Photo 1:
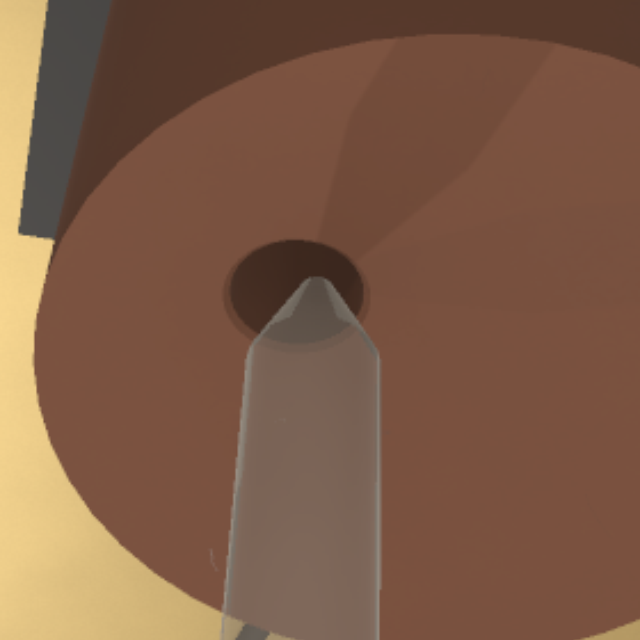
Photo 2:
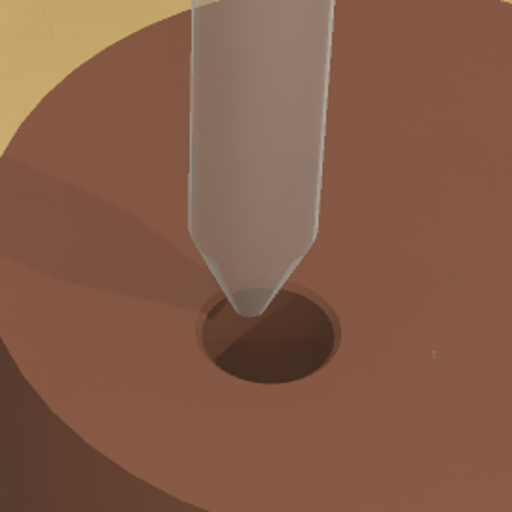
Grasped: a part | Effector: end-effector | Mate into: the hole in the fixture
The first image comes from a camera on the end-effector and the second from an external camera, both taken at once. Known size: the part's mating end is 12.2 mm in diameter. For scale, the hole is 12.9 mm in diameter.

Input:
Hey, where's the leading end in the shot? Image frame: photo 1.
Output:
(317, 289)

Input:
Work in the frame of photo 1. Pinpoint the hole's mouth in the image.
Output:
(296, 297)

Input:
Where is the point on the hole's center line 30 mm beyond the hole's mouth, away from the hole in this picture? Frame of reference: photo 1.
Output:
(282, 530)

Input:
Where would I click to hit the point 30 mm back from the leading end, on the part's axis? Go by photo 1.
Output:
(305, 523)

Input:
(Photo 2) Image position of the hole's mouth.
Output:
(268, 330)

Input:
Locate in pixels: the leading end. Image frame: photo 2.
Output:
(249, 306)

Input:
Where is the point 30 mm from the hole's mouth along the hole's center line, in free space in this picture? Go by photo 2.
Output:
(280, 92)

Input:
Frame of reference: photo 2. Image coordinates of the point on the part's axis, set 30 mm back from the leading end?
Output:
(260, 66)

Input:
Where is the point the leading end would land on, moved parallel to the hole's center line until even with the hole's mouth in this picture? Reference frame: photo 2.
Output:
(249, 314)

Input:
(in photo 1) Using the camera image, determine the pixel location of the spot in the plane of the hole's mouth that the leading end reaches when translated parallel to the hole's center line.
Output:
(317, 281)

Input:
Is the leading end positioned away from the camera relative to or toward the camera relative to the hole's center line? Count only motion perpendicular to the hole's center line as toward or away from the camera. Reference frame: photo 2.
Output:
away

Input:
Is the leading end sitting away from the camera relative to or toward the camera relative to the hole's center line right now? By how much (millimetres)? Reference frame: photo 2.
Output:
away, 2.0 mm

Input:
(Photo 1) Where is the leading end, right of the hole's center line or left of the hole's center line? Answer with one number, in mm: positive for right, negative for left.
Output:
1.9

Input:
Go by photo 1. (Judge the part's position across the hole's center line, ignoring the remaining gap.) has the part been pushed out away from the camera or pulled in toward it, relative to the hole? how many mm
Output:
pulled in toward the camera, 2.1 mm

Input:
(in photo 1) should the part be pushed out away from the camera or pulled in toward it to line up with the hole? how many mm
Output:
pushed out away from the camera, 2.1 mm
